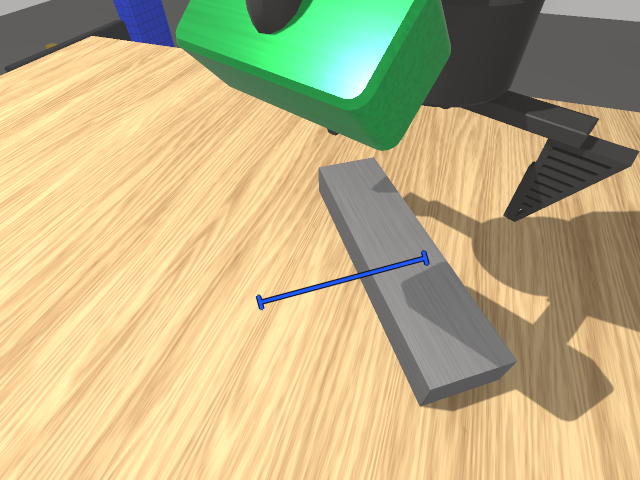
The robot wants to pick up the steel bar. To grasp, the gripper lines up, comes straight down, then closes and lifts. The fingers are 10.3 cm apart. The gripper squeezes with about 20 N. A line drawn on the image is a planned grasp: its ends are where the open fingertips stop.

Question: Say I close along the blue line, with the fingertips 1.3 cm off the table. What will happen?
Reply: A finger hits the steel bar on the way in.
